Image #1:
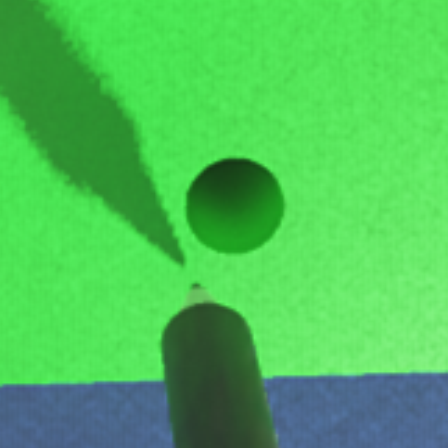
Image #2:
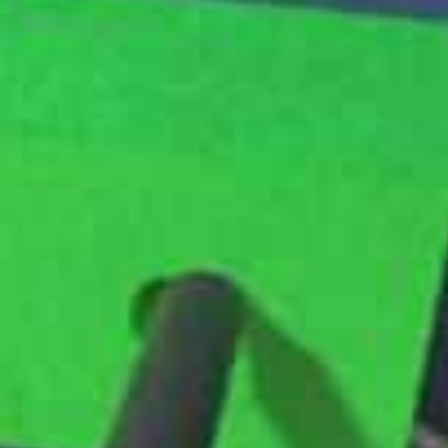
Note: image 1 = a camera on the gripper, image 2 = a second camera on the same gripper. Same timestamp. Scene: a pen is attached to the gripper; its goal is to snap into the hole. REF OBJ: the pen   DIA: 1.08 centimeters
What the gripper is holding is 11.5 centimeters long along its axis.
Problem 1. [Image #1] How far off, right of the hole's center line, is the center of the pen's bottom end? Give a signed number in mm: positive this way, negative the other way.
-6.9
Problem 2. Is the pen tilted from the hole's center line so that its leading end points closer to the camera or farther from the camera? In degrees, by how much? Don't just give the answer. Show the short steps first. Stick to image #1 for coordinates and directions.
If it were straight, the pen would be seen about 23° from end-on
It's seen about 28° from end-on
Its tail end leans 28 - 23 = 5° farther from the camera, so its leading end points closer to the camera
Answer: Closer, 5°
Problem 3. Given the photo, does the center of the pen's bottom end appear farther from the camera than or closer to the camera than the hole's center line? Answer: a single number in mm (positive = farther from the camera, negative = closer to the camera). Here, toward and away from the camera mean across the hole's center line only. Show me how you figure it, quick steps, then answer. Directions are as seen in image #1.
Image #1: leading end at (196, 286), hole at (234, 206)
Image #2: leading end at (214, 267), hole at (172, 317)
Let g be the gap along the axis, d the offset away from image #1's camera, and s the offset to the right in image #1
s ≈ -6.9 mm
In image #1 it looks 7.6 mm out along the axis: 0.36 g + 0.93 d + 0.05 s = 7.6
In image #2 it looks -7.6 mm out along the axis: 0.48 g - 0.8 d + 0.35 s = -7.6
Solving: g = 2.1 mm, d = 7.7 mm
Answer: 7.7
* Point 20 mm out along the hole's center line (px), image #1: (254, 272)
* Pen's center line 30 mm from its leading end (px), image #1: (220, 417)
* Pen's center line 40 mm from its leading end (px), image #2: (173, 404)
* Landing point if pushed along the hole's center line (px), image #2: (216, 260)
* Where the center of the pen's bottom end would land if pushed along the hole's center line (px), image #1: (194, 279)
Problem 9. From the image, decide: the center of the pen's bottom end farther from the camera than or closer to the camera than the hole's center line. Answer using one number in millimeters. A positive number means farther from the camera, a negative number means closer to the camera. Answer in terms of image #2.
-9.7
